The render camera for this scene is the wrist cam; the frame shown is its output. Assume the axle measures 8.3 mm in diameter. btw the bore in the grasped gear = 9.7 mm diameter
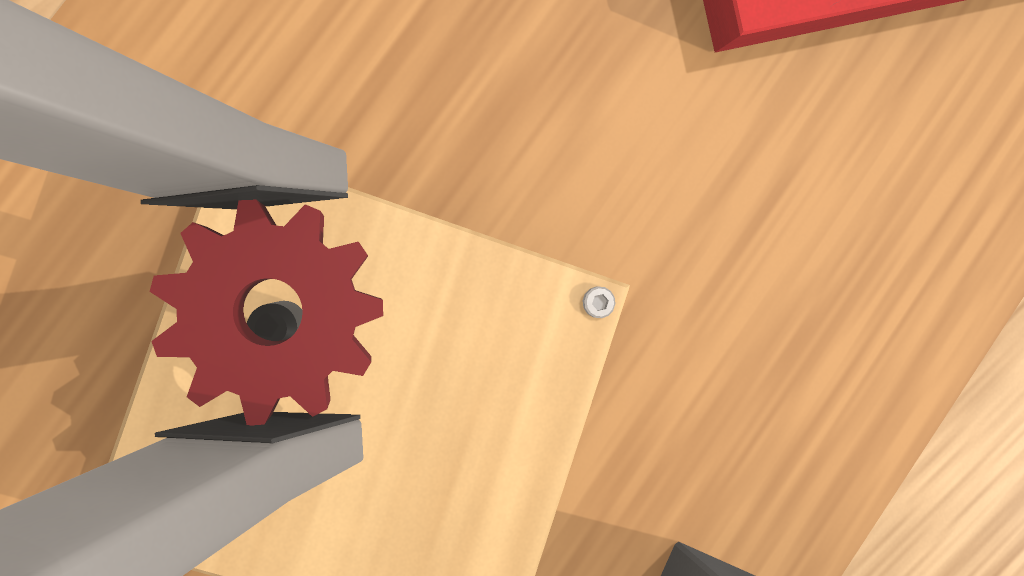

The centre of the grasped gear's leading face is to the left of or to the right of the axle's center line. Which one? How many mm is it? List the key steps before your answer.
Leading end at (275, 309), axle at (270, 328)
Gap along the axis ≈ 8.6 mm
Pushed straight on, it lands at (281, 308)
Its miss has a component of 10.7 px right
Scale that way ≈ 6.22 px/mm
Offset = 10.7 / 6.22 = 1.7 mm
Answer: 1.7 mm right

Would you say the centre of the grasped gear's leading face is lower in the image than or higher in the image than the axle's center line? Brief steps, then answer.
Leading end at (275, 309), axle at (270, 328)
Gap along the axis ≈ 8.6 mm
Pushed straight on, it lands at (281, 308)
Its miss has a component of 20.4 px toward the top of the picture
Scale that way ≈ 6.04 px/mm
Offset = 20.4 / 6.04 = 3.4 mm
Answer: Higher

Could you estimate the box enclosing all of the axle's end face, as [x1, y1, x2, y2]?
[254, 313, 286, 344]

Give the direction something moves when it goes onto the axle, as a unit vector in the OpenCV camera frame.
[-0.16, -0.01, 0.99]

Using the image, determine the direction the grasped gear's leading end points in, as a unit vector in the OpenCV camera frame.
[-0.16, -0.01, 0.99]

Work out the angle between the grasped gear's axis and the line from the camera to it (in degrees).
6

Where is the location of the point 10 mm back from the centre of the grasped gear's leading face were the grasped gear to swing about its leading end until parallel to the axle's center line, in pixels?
(268, 312)
